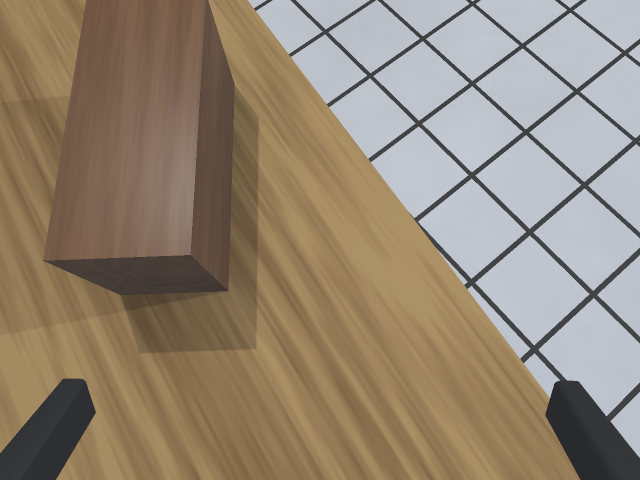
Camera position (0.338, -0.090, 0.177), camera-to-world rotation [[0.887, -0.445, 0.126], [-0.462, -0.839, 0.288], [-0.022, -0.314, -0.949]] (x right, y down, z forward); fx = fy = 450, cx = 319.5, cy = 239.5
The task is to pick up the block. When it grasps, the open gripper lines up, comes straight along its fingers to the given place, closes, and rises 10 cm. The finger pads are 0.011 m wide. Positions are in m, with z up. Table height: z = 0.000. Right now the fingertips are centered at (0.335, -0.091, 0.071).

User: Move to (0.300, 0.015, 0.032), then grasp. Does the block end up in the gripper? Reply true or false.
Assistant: true
